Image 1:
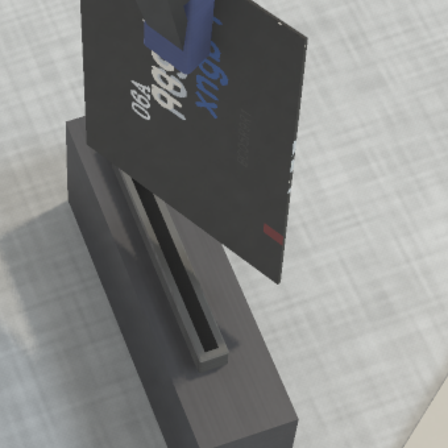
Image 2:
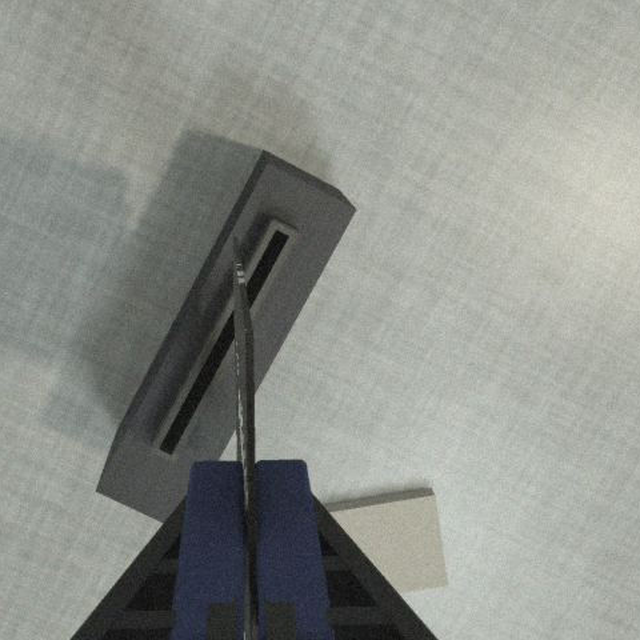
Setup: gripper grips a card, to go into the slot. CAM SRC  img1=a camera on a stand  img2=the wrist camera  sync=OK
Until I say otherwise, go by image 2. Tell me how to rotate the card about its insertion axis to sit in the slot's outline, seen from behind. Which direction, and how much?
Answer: Clockwise, 28 degrees

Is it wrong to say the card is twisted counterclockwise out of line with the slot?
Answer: No

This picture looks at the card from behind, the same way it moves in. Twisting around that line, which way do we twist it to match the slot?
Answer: Clockwise.

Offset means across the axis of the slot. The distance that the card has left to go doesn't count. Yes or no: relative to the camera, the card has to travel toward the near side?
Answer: Yes

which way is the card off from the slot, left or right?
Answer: right

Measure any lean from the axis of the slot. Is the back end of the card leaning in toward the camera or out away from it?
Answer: toward
